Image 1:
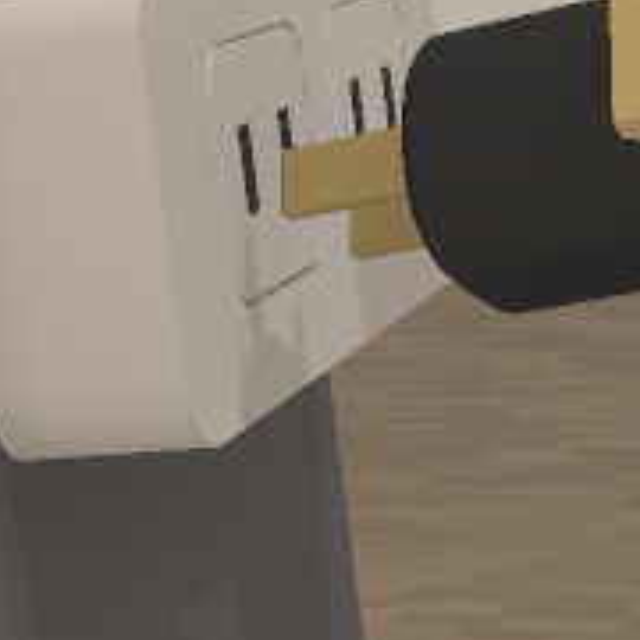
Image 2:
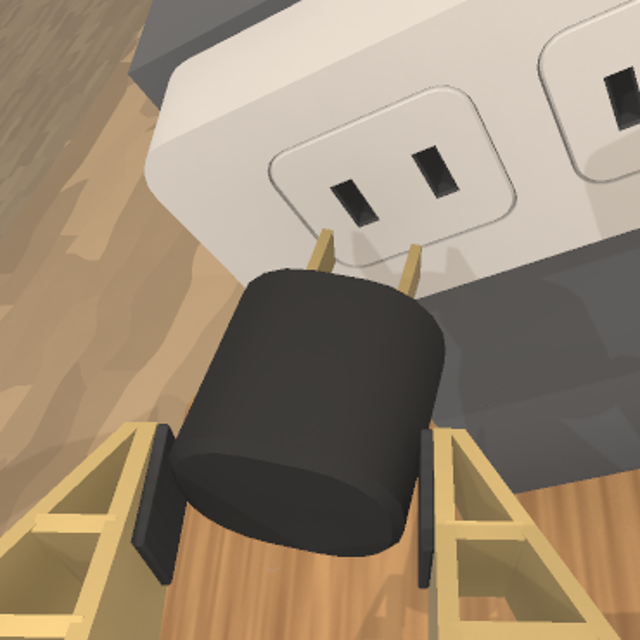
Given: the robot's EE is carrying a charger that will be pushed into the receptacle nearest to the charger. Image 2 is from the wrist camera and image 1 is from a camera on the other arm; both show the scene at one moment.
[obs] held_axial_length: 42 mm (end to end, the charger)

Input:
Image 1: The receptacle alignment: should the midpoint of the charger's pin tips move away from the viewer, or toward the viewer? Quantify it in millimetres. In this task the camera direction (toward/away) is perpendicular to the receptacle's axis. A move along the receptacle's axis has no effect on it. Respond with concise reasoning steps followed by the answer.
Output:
Image 1: tip at [318, 207], receptacle at [268, 160]
Image 2: tip at [372, 251], receptacle at [394, 188]
Let g be the gap along the axis, d the offset away from image 1's camera, and s the offset downward in image 1
s ≈ 4.8 mm
In image 1 it looks 4.1 mm out along the axis: 0.95 g + 0.3 d = 4.1
In image 2 it looks -2.9 mm across the axis (right is positive): 0.93 d + 0.37 s = -2.9
Solving: g = 5.9 mm, d = -5.0 mm
Answer: Away, 5.0 mm
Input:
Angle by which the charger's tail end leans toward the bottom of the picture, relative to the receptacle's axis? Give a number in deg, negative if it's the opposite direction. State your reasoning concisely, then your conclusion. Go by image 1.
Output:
Tip at [318, 207]
30 mm back along its center line: [616, 147]
If it were straight, that would be at [638, 176]
The difference has a component of 31.7 px toward the top of the picture
At about 11.32 px/mm, that's 31.7 / 11.32 = 2.8 mm
Its tail end leans asin(2.8 / 30) = 5° that way, so its tip points toward the bottom of the picture
Answer: -5
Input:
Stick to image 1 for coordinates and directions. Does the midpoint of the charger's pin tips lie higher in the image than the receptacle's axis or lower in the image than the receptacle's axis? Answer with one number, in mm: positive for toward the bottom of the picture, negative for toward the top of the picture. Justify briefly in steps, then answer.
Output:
Tip at [318, 207], receptacle at [268, 160]
Gap along the axis ≈ 5.9 mm
Pushed straight in, it lands at [257, 213]
Its miss has a component of 51.3 px toward the bottom of the picture
Scale that way ≈ 10.69 px/mm
Offset = 51.3 / 10.69 = 4.8 mm
Answer: 4.8
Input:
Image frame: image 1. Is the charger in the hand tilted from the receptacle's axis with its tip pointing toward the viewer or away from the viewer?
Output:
Away
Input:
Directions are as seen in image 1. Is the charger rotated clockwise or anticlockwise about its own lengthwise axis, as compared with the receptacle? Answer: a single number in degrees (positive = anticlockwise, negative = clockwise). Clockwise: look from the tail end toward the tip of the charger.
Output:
-28
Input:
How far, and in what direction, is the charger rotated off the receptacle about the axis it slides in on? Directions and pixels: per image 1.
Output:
28 degrees clockwise
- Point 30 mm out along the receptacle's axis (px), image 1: [580, 128]
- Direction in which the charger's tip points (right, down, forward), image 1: [-0.86, 0.15, 0.50]
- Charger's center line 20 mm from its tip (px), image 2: [335, 359]
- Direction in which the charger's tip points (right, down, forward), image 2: [0.21, -0.81, 0.55]
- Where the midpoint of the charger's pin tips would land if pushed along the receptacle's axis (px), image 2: [374, 222]
